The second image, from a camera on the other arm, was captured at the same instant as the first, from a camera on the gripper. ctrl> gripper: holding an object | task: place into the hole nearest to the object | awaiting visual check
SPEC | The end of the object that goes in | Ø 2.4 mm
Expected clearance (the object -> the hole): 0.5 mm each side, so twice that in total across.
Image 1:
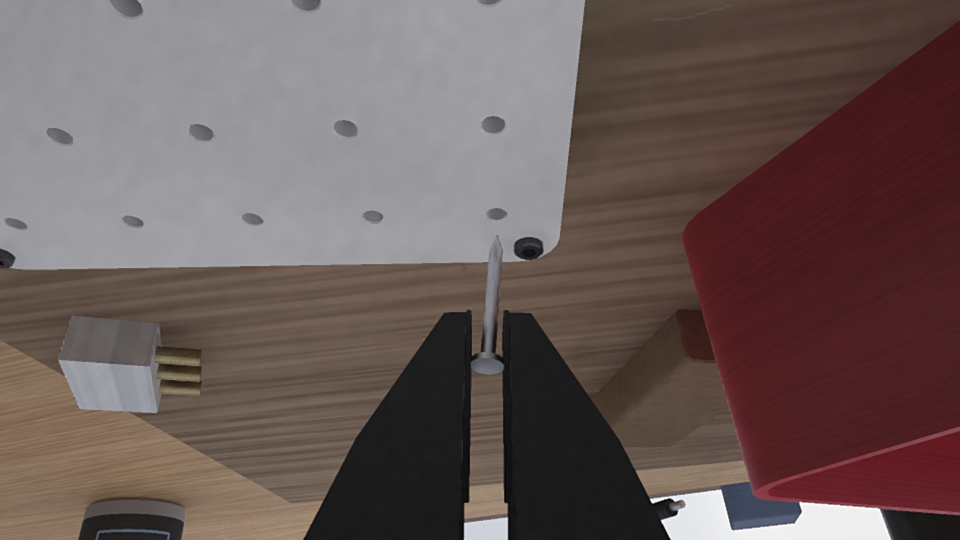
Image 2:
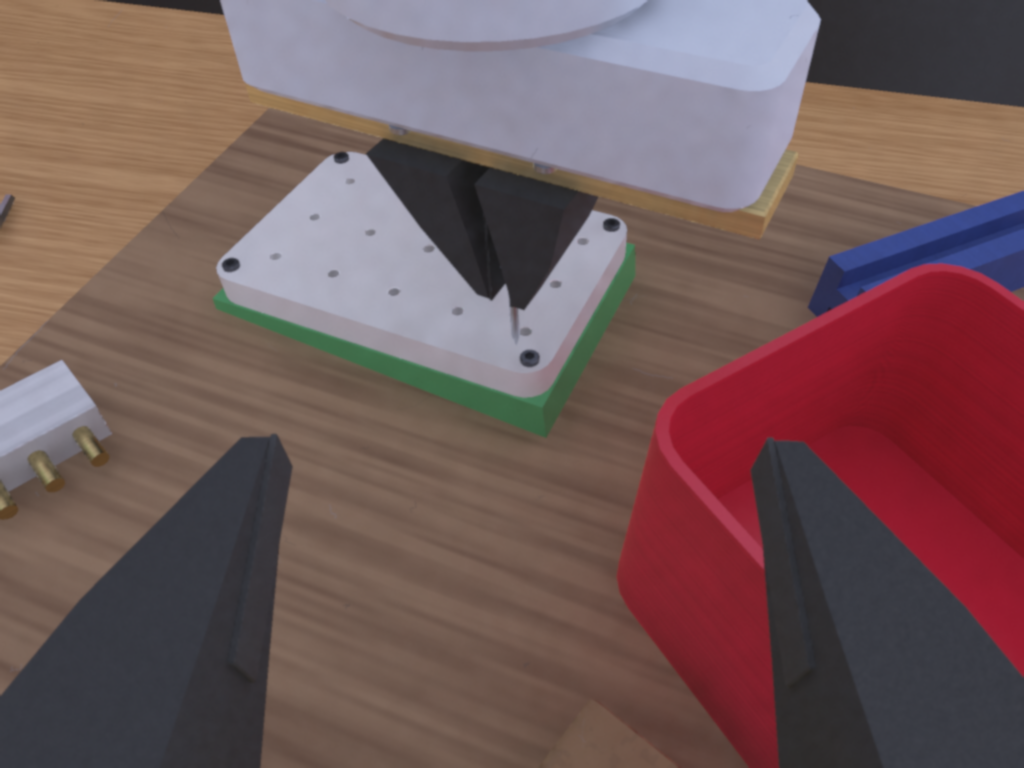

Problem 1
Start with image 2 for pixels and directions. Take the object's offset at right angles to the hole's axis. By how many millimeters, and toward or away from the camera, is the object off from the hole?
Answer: 5.3 mm toward the camera.
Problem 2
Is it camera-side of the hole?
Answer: Yes.
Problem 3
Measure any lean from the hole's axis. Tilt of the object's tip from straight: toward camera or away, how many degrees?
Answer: Toward, 6°
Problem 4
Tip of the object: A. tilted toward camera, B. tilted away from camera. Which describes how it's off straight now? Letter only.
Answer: A
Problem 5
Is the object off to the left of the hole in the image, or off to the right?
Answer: It's off to the left.
